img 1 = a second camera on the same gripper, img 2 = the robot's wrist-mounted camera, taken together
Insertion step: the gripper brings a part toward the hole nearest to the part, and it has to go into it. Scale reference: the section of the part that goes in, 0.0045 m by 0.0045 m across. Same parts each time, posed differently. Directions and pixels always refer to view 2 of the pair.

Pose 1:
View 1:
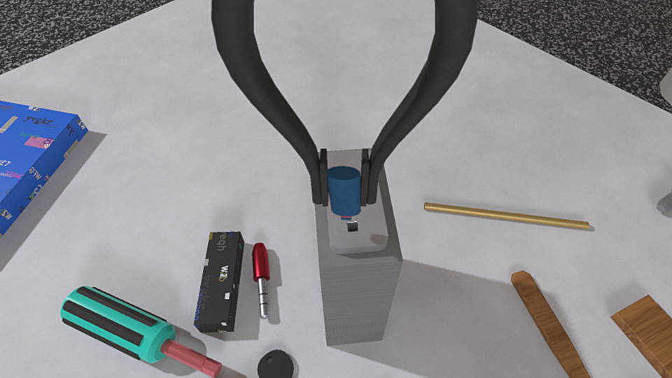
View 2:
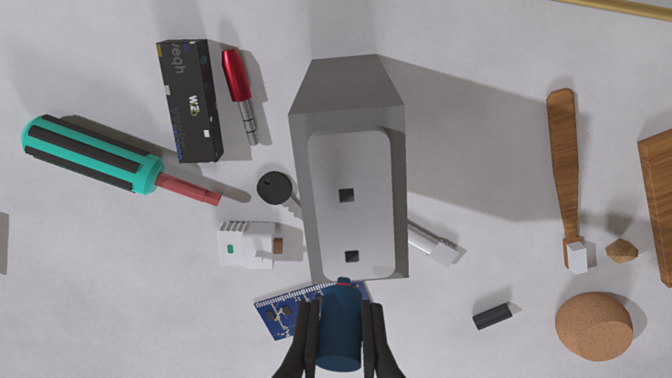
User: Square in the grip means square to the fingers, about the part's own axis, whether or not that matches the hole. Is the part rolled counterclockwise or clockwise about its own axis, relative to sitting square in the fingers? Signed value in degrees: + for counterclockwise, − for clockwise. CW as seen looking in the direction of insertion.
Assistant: -5
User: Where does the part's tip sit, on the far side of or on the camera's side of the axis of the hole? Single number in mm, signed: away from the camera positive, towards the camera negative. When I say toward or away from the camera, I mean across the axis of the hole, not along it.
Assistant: 1.9
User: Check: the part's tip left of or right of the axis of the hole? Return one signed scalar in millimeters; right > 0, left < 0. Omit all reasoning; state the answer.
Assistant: -3.2

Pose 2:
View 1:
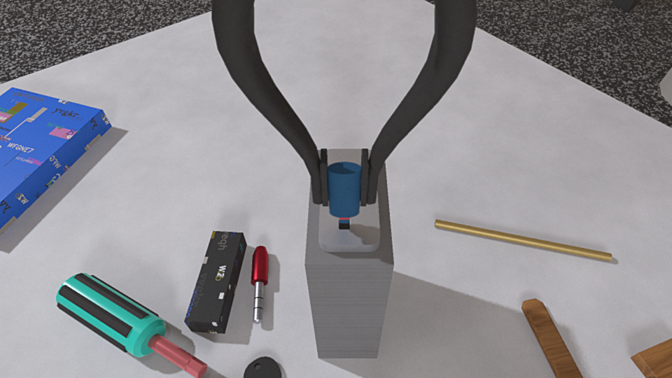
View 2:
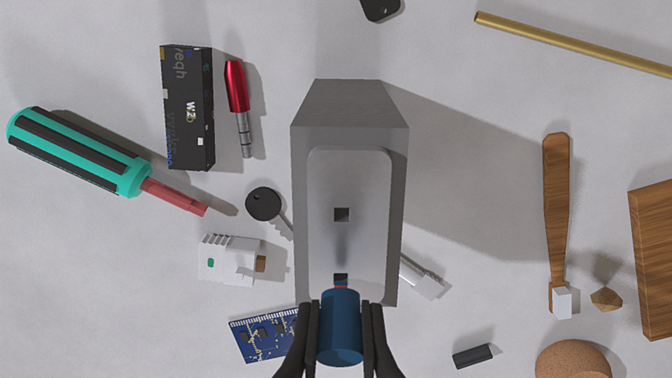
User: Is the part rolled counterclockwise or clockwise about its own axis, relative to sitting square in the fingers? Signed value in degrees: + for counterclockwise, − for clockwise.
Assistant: 0
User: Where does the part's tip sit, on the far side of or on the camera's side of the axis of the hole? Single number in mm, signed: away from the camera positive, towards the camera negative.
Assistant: 0.0
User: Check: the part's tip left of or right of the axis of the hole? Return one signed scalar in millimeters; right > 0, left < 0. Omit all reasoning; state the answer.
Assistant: 0.0

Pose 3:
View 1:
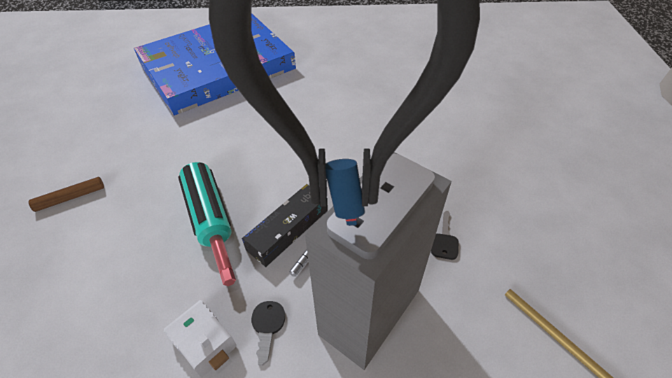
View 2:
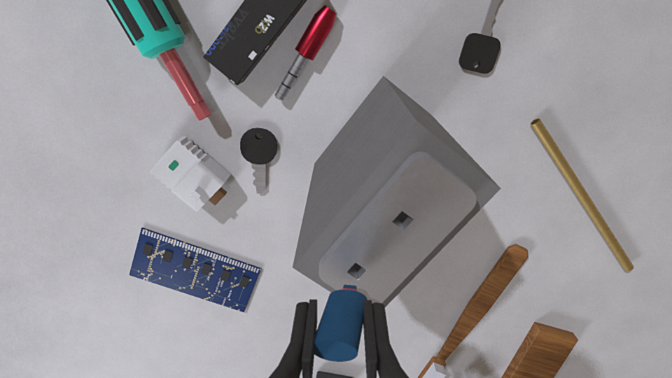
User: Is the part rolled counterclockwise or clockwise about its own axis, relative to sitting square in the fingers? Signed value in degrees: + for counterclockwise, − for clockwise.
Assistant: 0
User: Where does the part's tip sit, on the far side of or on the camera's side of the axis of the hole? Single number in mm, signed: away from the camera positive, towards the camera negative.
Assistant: 4.0
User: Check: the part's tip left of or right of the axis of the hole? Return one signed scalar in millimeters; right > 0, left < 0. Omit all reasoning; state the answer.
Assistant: -2.4

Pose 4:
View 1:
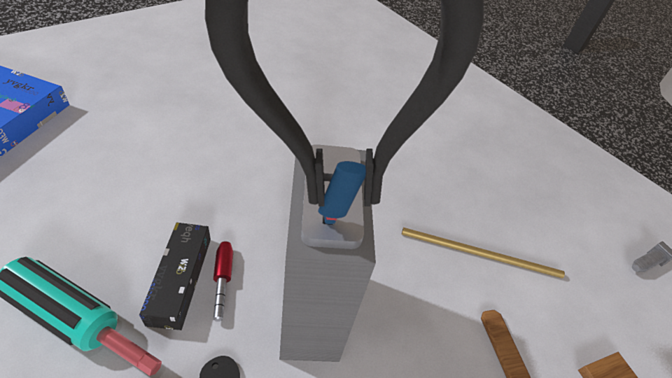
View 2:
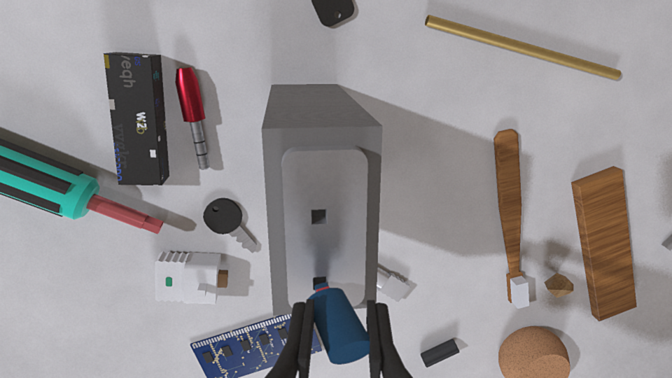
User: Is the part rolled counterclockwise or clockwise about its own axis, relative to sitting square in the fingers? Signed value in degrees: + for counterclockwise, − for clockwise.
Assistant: 8
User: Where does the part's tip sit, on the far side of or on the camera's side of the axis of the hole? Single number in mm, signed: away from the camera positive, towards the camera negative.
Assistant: 1.2
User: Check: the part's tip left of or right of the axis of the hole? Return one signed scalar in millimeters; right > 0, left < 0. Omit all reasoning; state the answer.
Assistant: -0.2

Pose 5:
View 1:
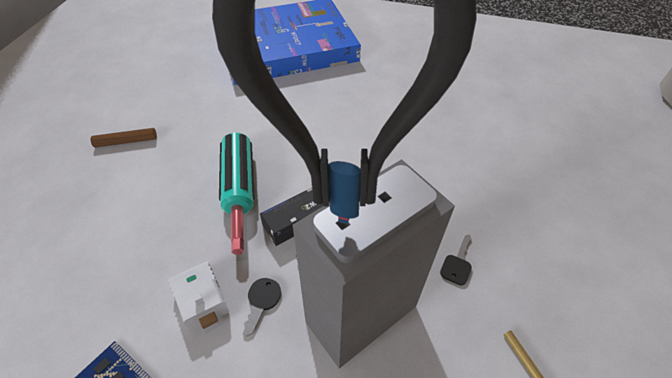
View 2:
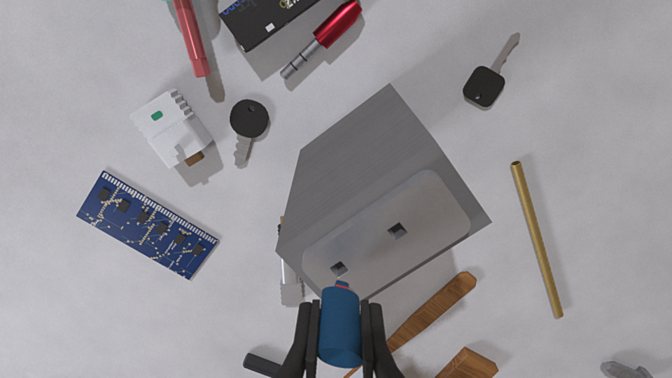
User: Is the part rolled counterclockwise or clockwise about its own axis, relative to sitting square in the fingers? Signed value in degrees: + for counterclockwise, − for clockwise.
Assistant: -16
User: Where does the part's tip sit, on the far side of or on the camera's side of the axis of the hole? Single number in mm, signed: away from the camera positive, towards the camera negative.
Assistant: 2.2
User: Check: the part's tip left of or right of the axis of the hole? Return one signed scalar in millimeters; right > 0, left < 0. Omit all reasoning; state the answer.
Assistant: 0.4

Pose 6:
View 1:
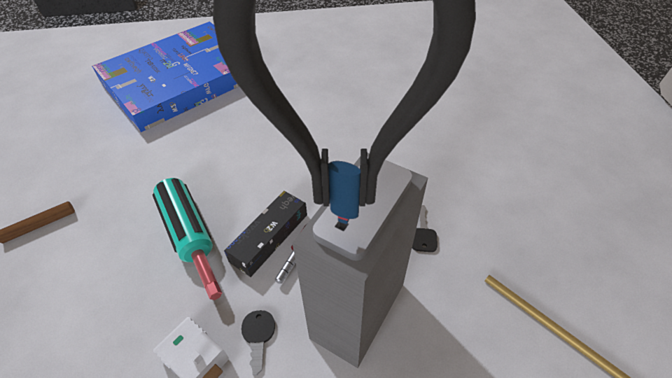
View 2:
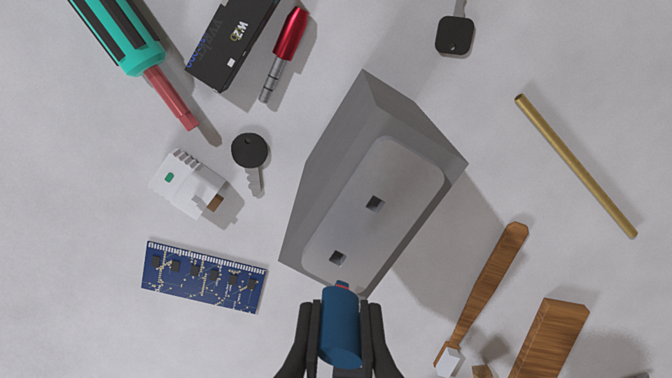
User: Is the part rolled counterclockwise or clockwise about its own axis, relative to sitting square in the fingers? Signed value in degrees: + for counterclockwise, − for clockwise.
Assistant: -21
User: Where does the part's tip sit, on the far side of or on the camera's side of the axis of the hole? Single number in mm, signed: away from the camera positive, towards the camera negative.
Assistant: 4.4
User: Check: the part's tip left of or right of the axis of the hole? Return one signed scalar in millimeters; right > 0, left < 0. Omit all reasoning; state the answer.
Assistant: 1.2
